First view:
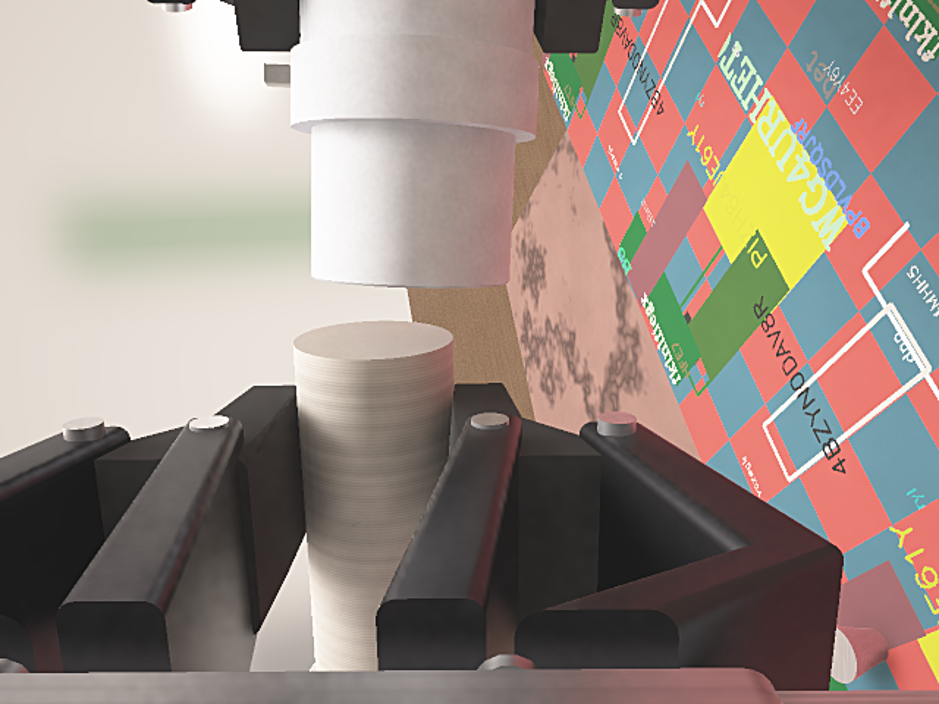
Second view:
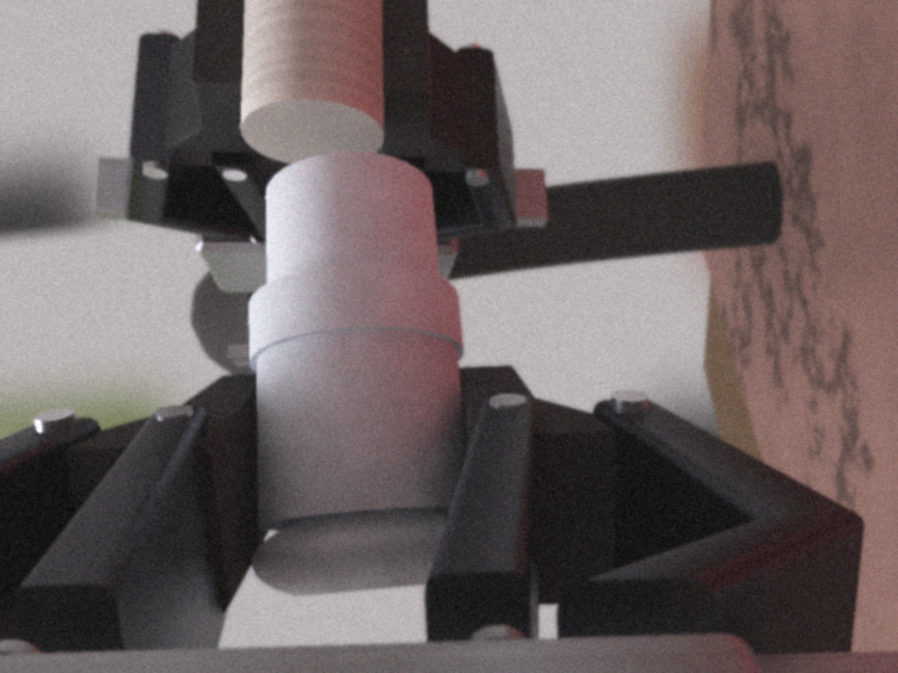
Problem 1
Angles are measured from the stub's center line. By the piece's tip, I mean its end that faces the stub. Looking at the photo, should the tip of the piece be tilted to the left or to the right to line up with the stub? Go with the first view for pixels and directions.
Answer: To the right.
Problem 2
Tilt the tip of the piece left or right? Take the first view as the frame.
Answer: Right
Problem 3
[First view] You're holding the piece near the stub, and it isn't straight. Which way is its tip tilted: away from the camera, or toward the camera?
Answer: toward
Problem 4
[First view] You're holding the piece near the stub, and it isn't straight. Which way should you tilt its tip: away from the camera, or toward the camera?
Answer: away
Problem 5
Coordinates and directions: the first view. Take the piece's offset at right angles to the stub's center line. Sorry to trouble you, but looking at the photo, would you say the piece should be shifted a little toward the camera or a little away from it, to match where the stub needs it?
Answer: away
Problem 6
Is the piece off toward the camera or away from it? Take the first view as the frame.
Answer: toward
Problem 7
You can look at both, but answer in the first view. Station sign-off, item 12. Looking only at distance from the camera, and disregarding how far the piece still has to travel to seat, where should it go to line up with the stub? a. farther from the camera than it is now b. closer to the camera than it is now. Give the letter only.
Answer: a
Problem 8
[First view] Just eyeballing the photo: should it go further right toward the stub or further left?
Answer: It should go further left.
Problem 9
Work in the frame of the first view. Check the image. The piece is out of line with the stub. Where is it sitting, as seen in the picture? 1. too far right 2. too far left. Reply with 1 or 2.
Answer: 1
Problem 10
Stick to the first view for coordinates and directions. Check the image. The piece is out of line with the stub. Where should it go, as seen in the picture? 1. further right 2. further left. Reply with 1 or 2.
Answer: 2
